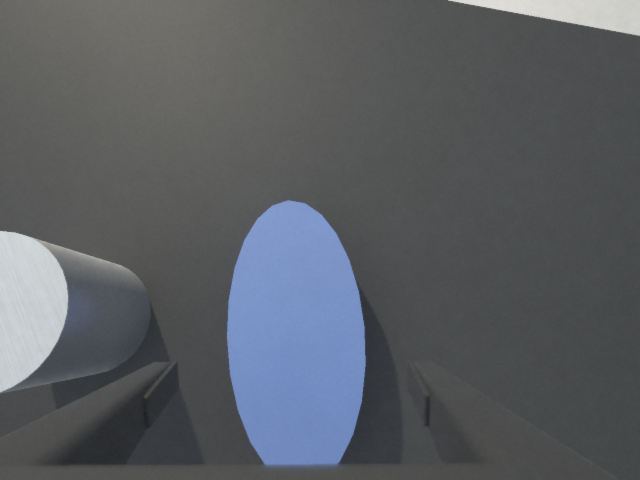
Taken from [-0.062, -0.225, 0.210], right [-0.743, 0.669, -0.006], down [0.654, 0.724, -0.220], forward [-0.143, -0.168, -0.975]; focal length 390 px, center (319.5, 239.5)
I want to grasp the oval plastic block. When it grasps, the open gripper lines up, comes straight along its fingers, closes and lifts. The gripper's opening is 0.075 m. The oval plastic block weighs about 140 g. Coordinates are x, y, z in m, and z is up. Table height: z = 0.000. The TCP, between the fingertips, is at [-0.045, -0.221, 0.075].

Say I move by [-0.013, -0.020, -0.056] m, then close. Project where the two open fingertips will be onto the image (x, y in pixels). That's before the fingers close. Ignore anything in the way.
[216, 309] and [371, 308]

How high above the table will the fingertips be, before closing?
0.019 m

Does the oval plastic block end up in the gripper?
Yes
